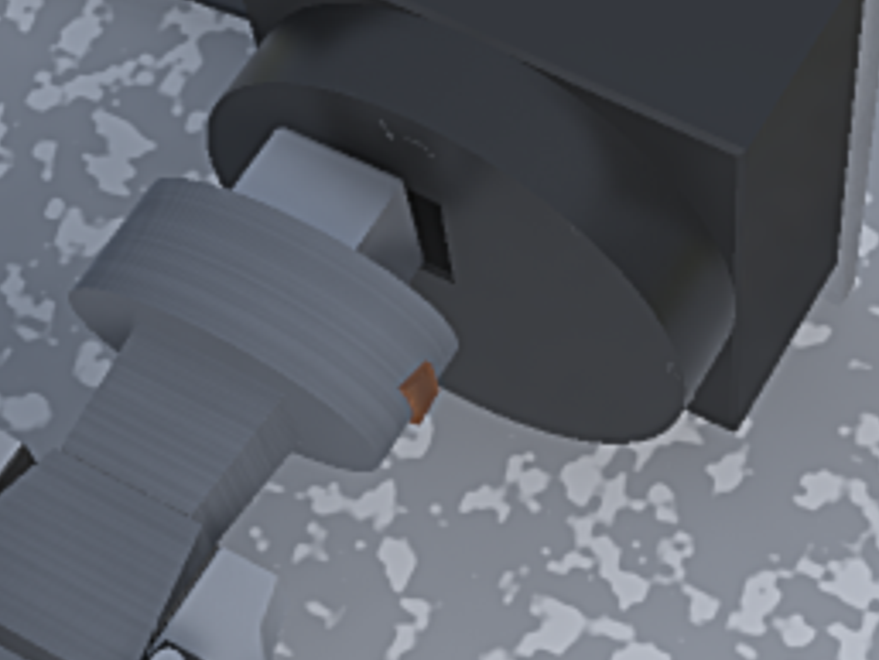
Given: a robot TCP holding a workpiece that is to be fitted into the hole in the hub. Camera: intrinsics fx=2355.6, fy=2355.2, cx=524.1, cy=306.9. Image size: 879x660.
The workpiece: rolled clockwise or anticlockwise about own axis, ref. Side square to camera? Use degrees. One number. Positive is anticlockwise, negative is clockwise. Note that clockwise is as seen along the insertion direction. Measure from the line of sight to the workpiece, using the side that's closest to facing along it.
27
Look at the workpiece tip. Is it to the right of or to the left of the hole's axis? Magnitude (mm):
left, 5.2 mm
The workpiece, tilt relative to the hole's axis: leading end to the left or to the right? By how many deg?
0°
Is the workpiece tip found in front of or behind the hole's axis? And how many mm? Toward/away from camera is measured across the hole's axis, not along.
in front, 10.1 mm
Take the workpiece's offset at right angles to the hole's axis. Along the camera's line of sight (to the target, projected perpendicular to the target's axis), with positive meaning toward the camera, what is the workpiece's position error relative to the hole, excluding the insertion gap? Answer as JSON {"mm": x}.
{"mm": 10.1}
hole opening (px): x=381, y=213
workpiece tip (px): x=354, y=192
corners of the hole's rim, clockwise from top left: x=310, y=146, x=435, y=205, x=448, y=279, x=330, y=222
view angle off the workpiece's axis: 67°
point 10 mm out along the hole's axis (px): x=346, y=263
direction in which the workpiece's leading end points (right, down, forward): [0.50, -0.77, 0.39]
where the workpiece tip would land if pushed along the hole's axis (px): x=368, y=172
